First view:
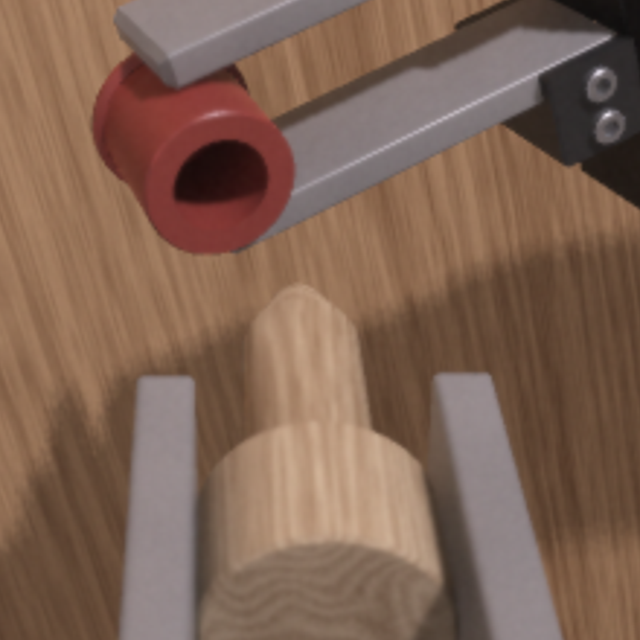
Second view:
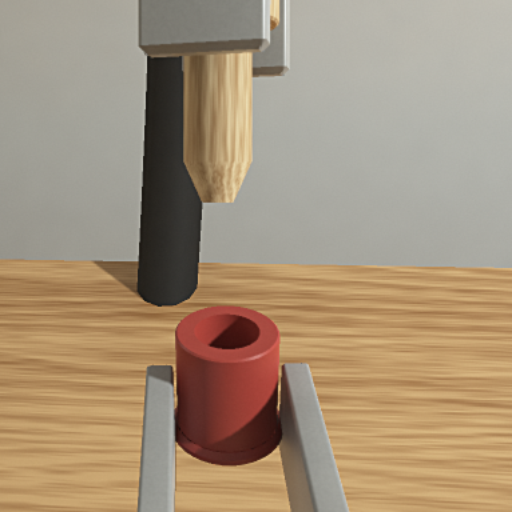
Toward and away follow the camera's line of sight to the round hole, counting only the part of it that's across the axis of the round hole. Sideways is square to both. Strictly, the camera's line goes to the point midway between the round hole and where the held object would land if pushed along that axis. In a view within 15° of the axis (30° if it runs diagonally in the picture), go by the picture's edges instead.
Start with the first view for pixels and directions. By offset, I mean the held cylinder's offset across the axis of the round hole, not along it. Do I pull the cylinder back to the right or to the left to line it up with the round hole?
right

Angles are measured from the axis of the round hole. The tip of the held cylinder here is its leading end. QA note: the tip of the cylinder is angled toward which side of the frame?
Right

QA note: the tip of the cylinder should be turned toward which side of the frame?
Left

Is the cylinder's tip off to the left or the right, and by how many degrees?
The right, 17°

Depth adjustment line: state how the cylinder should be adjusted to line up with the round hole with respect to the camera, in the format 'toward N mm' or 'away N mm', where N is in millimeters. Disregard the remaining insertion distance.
toward 2 mm

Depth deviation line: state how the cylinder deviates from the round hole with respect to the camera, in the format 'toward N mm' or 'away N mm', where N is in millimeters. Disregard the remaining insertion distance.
away 2 mm

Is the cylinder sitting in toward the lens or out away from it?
out
